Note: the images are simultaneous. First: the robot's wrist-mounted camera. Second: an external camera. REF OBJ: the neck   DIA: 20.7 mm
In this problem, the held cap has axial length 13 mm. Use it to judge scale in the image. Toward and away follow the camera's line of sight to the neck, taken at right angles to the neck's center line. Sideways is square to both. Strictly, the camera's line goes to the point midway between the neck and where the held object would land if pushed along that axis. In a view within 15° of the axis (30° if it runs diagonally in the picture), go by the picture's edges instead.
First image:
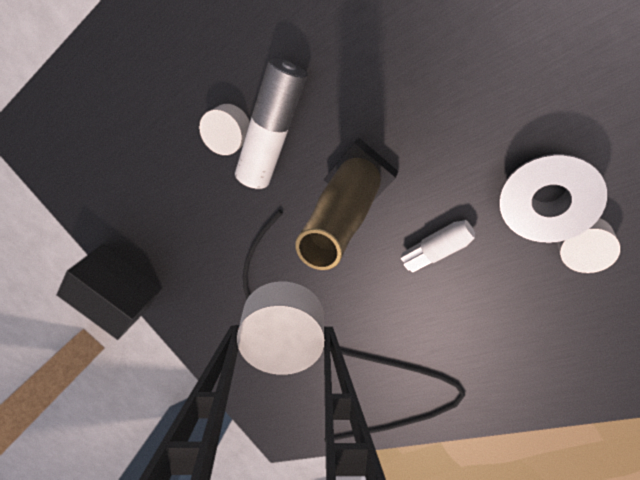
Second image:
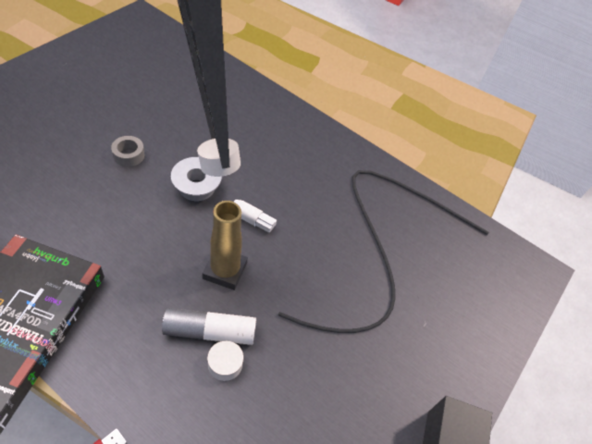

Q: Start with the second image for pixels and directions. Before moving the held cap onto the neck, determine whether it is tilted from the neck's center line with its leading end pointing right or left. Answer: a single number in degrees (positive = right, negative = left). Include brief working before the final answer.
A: Leading end at [220, 165]
10 mm back along its center line: [218, 152]
If it were straight, that would be at [221, 155]
The difference has a component of 2.5 px left
At about 1.56 px/mm, that's 2.5 / 1.56 = 1.6 mm
Its back end leans asin(1.6 / 10) = 9° that way, so its leading end points right
Answer: 9

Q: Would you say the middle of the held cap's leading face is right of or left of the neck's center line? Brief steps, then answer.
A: Leading end at [220, 165], neck at [227, 211]
Gap along the axis ≈ 47.2 mm
Pushed straight on, it lands at [219, 209]
Its miss has a component of 7.8 px left
Scale that way ≈ 1.38 px/mm
Offset = 7.8 / 1.38 = 5.7 mm
Answer: Left

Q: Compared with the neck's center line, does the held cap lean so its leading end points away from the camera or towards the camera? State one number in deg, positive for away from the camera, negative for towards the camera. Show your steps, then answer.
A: If it were straight, the held cap would be seen about 42° from end-on
It's seen about 58° from end-on
Its back end leans 58 - 42 = 16° away from the camera, so its leading end points towards the camera
Answer: -16

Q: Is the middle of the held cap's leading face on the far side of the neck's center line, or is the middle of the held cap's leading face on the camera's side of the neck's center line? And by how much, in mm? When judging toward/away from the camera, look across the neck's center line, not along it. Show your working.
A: The second image: leading end at [220, 165], neck at [227, 211]
The first image: leading end at [283, 314], neck at [318, 250]
Let g be the gap along the axis, d the offset away from the second image's camera, and s the offset to the right in the second image
s ≈ -5.6 mm
In the second image it looks 29.9 mm out along the axis: 0.61 g + 0.8 d + 0.01 s = 29.9
In the first image it looks 0.7 mm across the axis (right is positive): 0.99 d + 0.17 s = 0.7
Solving: g = 46.9 mm, d = 1.7 mm
Answer: 1.7 mm to the far side

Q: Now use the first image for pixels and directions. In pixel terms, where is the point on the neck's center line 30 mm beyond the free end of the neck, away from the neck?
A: [293, 293]

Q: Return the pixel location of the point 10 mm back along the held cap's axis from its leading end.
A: [281, 334]

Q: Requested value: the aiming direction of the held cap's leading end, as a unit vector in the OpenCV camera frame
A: [0.00, -0.46, 0.89]

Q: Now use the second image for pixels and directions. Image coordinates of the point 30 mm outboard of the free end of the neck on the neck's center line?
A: [228, 184]

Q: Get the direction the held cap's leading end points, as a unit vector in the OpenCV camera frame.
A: [0.05, 0.78, 0.62]

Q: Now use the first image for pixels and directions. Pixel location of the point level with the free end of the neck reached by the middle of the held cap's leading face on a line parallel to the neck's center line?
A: [325, 241]

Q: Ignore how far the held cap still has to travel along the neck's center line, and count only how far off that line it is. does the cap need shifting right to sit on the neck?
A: no

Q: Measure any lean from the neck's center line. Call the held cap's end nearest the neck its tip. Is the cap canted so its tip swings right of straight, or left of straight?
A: Left

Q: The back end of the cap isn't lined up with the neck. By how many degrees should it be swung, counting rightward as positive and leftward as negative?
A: -14°

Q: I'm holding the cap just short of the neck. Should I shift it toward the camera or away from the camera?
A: I should shift it away from the camera.

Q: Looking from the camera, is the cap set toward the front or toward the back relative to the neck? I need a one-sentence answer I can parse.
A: It is set toward the front.
